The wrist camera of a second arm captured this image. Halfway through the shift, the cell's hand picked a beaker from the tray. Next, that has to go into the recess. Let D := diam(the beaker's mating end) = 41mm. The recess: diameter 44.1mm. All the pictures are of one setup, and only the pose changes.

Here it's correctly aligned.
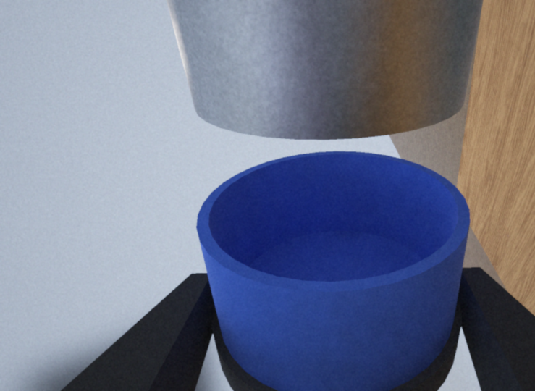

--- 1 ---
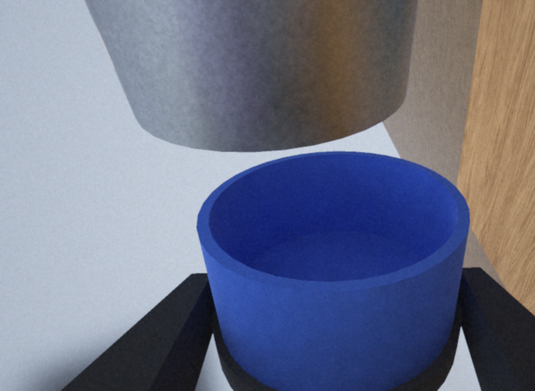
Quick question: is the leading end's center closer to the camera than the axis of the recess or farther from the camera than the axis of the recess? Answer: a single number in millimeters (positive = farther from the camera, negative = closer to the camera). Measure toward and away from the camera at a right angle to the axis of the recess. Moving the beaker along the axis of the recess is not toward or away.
1.0
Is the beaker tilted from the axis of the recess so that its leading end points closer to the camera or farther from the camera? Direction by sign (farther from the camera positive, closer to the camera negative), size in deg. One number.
7
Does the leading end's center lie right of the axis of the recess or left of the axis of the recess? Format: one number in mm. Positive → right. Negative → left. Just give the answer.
-8.6
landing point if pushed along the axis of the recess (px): [287, 200]

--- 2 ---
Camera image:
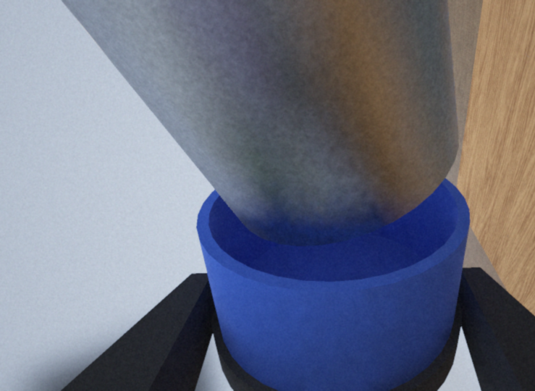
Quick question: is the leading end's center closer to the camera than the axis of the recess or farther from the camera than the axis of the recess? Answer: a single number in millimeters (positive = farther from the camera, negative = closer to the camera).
2.0
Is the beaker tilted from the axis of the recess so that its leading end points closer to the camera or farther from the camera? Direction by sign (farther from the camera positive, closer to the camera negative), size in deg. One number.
12
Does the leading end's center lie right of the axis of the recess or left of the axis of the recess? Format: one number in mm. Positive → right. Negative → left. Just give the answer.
1.3
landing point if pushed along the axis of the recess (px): [341, 194]

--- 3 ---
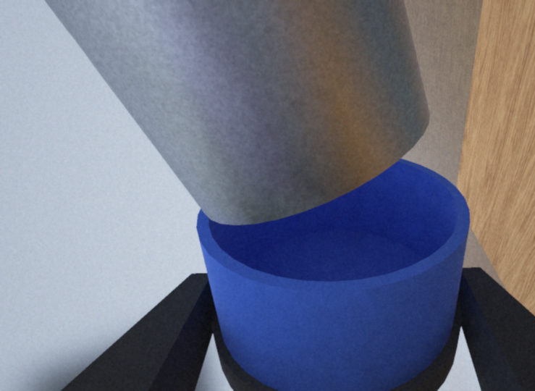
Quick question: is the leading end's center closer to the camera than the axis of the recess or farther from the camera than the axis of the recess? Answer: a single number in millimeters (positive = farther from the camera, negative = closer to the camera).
0.8
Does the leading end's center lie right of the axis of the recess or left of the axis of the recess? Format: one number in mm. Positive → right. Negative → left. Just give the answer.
-3.4
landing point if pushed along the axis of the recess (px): [315, 199]

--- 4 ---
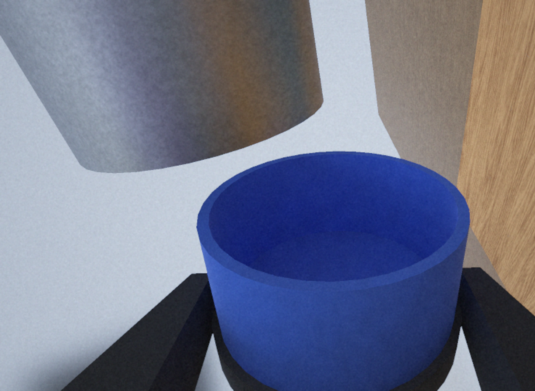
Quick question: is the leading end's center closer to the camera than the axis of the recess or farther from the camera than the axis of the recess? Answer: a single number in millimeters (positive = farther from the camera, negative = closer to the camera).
8.6
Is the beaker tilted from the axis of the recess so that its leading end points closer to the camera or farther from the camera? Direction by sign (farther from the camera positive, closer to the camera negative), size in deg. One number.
-2
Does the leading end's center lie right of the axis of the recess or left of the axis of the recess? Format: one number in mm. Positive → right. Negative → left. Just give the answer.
-20.3
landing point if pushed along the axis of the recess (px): [222, 191]

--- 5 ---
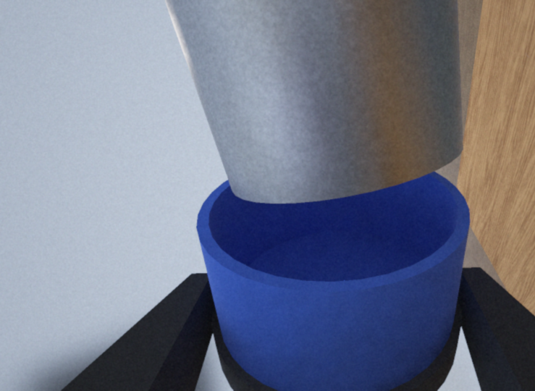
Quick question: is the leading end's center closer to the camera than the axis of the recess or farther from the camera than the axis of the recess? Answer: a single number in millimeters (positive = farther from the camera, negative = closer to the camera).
2.7
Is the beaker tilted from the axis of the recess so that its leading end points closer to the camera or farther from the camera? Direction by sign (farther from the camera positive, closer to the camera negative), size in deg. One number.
-10
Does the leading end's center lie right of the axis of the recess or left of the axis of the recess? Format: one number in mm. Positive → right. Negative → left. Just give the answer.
2.3
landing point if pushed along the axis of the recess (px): [346, 193]
